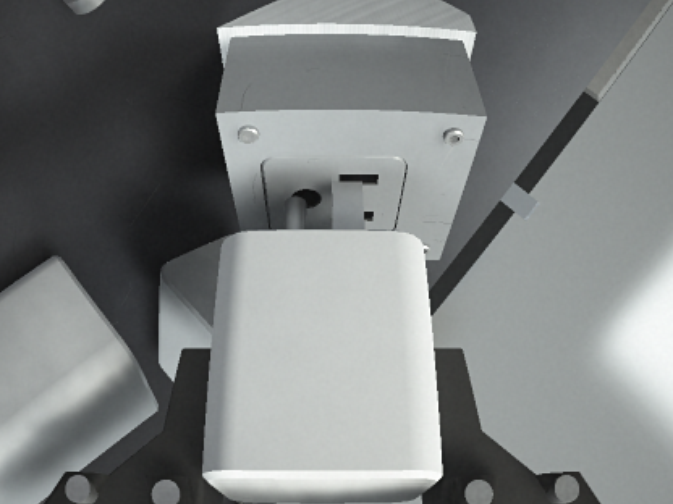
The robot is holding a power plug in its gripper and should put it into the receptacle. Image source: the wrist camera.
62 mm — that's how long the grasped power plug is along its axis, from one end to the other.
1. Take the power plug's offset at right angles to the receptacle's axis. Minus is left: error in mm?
-2 mm
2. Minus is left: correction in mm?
2 mm
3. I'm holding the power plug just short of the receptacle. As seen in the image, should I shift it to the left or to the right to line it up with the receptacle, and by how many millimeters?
To the right, 2 mm
